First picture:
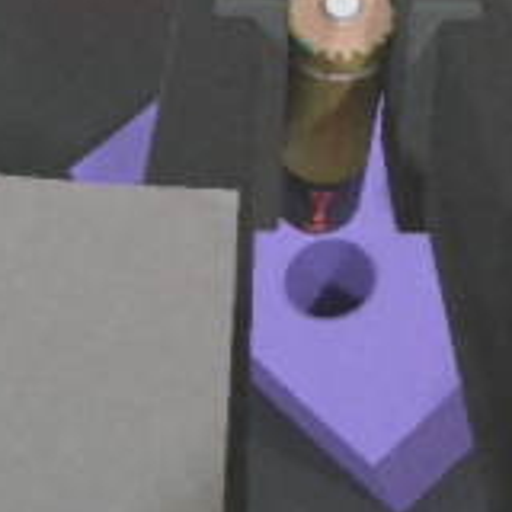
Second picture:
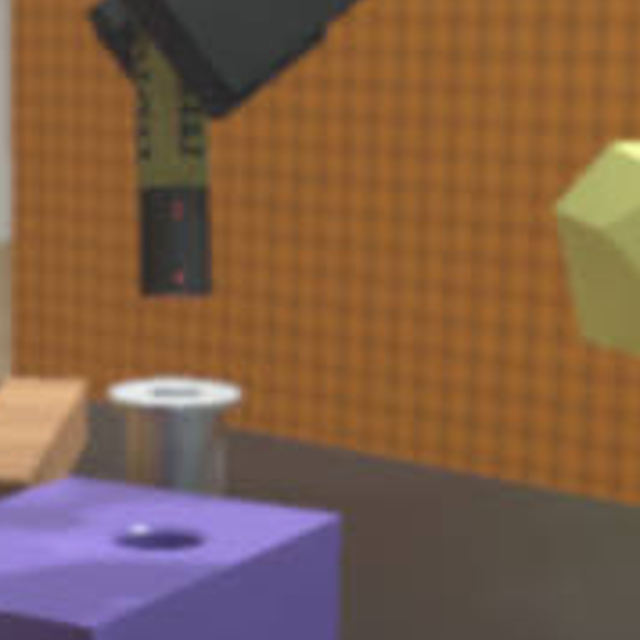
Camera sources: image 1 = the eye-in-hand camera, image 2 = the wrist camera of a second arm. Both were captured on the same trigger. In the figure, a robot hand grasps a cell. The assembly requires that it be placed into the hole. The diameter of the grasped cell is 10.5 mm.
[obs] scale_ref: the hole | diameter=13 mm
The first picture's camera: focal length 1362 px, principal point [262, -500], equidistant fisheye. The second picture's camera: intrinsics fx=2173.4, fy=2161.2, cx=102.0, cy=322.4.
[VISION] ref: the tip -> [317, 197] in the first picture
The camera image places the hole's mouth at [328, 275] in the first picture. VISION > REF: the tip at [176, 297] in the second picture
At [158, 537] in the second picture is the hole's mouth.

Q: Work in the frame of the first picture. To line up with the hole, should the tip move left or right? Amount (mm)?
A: left, 2.2 mm
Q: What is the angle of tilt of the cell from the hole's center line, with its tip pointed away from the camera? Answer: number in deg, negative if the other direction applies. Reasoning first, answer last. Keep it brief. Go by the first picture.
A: Tip at [317, 197]
30 mm back along its center line: [332, 80]
If it were straight, that would be at [273, 76]
The difference has a component of 20.4 px towards the camera
At about 8.0 px/mm, that's 20.4 / 8.0 = 2.6 mm
Its upper end leans asin(2.6 / 30) = 5° that way, so its tip points away from the camera
Answer: +5
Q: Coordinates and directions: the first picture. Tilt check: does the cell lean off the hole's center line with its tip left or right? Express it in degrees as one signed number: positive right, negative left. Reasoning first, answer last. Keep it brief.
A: Tip at [317, 197]
30 mm back along its center line: [332, 80]
If it were straight, that would be at [273, 76]
The difference has a component of 53.2 px right
At about 9.67 px/mm, that's 53.2 / 9.67 = 5.5 mm
Its upper end leans asin(5.5 / 30) = 11° that way, so its tip points left
Answer: -11
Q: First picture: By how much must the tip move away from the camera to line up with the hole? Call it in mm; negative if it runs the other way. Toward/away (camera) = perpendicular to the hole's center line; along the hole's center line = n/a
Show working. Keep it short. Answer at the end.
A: The first picture: tip at [317, 197], hole at [328, 275]
The second picture: tip at [176, 297], hole at [158, 537]
Let g be the gap along the axis, d the offset away from the first picture's camera, and s the offset to the right in the first picture
s ≈ 2.2 mm
In the first picture it looks 9.7 mm out along the axis: 0.4 g + 0.92 d - 0.01 s = 9.7
In the second picture it looks 34.2 mm out along the axis: 0.97 g - 0.14 d + 0.21 s = 34.2
Solving: g = 34.2 mm, d = -4.3 mm
Answer: +4.3
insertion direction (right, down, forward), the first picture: [0.18, 0.81, 0.56]
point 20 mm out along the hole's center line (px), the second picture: [158, 400]
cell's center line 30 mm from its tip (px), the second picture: [171, 88]
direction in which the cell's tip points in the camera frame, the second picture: [0.02, 1.00, -0.05]
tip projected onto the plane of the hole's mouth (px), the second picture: [174, 530]
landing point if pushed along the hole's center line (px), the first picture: [353, 295]
